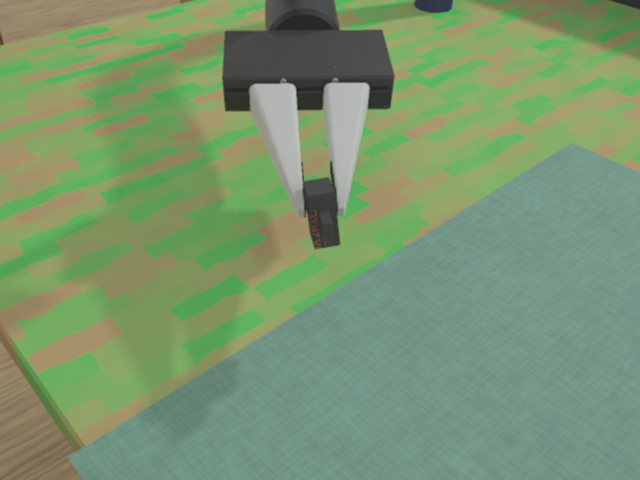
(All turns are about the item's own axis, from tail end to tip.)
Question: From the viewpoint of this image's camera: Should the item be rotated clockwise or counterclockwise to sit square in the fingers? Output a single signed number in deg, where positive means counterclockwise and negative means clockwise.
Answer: -7
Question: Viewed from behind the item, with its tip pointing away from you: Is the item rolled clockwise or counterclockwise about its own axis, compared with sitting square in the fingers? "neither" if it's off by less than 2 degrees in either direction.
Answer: clockwise
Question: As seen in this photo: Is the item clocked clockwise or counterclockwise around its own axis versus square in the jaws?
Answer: counterclockwise
